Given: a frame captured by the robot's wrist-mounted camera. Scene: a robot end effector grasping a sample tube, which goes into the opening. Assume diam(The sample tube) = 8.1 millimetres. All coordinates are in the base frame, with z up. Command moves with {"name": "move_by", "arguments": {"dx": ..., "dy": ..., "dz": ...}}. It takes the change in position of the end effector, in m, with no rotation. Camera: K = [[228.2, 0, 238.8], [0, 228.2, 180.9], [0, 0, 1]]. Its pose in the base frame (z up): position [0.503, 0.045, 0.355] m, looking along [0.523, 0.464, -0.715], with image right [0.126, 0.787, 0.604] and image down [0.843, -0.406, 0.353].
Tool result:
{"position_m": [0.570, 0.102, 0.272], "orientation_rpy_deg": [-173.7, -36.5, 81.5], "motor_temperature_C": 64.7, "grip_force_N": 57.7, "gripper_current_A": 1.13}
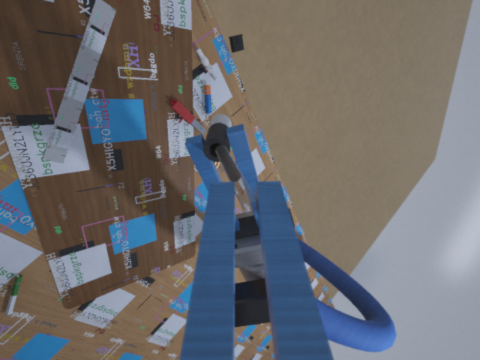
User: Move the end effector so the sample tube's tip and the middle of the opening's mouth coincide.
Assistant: {"name": "move_by", "arguments": {"dx": 0.001, "dy": -0.002, "dz": -0.003}}
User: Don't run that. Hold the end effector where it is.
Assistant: {"name": "move_by", "arguments": {"dx": 0.000, "dy": 0.000, "dz": 0.000}}
